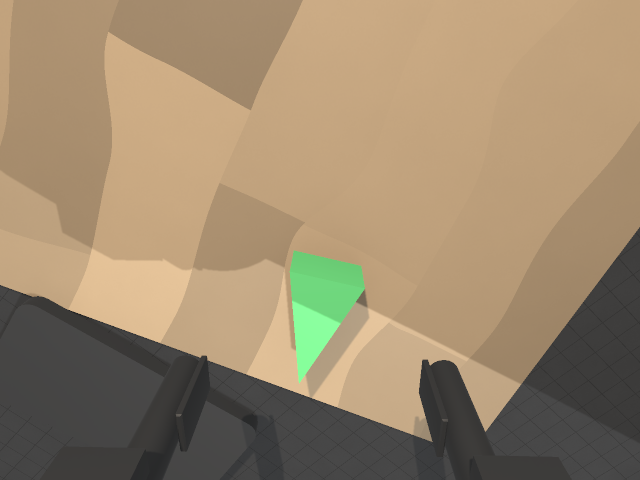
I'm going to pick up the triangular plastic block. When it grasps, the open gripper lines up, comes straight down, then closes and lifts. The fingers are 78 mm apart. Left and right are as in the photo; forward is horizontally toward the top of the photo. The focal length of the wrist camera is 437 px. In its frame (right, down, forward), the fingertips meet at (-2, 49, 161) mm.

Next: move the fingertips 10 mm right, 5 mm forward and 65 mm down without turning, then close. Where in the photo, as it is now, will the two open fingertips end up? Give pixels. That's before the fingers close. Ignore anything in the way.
(261, 281) and (416, 283)

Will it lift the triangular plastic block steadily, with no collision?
Yes

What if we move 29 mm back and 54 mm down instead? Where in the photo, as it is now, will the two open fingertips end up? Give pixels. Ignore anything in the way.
(241, 350) and (394, 352)

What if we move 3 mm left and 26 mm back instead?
(206, 425) and (406, 429)

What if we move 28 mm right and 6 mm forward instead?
(283, 358) and (498, 362)
